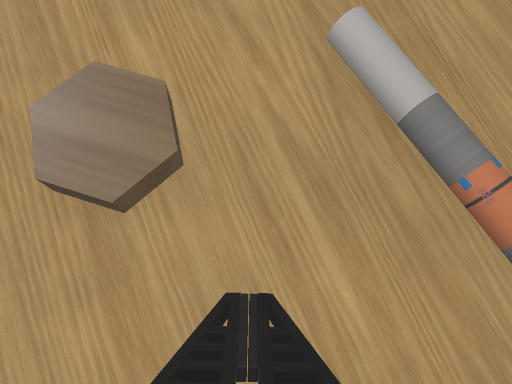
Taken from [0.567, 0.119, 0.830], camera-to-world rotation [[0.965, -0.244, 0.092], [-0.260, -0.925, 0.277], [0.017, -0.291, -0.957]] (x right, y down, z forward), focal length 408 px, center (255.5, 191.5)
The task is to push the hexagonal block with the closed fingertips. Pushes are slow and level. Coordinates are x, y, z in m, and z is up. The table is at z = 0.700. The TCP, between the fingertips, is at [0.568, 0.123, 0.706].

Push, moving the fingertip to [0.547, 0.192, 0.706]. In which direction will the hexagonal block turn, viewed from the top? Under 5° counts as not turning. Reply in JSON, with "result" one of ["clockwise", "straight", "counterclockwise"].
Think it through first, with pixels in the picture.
The push goes from [248, 299] to [137, 113].
In the picture, it goes mostly up.
The center of mass is at [109, 136].
The push's line passes right of the center of mass.
Pushing up, right of the center of mass, turns it counterclockwise.
Answer: {"result": "counterclockwise"}
